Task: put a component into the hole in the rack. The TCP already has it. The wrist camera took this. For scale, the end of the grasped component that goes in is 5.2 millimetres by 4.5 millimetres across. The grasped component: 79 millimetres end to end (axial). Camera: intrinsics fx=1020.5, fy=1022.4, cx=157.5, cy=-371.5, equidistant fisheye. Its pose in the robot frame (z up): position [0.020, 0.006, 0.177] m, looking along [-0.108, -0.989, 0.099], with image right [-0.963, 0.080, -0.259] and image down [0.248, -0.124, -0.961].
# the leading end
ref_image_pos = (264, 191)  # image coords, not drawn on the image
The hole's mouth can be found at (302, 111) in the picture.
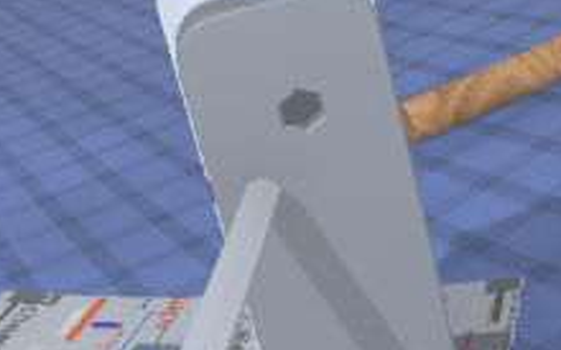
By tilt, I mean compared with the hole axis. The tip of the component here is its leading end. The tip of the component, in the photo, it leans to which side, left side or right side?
right

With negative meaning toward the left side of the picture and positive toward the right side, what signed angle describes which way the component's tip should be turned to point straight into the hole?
-14°
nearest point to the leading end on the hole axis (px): (304, 117)

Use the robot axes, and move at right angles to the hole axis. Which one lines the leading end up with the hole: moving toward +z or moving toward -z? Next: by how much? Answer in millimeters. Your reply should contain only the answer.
+z, 10 mm
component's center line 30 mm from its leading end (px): (219, 315)

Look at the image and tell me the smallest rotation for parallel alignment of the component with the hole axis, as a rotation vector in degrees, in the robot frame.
[0, 0, 14]

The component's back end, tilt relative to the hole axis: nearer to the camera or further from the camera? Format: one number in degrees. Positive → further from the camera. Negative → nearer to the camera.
0
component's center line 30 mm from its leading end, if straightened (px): (285, 303)
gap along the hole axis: 2 mm

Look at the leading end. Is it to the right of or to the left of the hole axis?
left

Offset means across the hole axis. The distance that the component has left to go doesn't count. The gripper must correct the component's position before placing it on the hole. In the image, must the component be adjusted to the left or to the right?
To the right

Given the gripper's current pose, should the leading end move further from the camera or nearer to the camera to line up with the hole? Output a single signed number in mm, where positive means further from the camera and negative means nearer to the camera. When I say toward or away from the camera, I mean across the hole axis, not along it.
-10

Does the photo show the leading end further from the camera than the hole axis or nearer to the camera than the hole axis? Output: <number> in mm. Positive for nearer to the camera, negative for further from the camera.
-10

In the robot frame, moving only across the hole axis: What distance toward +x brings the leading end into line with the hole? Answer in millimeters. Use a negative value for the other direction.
-8
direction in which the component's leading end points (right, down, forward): [0.26, 0.03, 0.97]
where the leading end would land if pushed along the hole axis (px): (263, 185)
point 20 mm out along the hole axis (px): (322, 171)

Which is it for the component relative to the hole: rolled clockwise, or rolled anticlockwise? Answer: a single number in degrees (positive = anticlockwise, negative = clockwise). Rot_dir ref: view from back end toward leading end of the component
-18

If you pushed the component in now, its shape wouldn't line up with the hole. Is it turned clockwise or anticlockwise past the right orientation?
It's turned clockwise past it.
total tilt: 14°
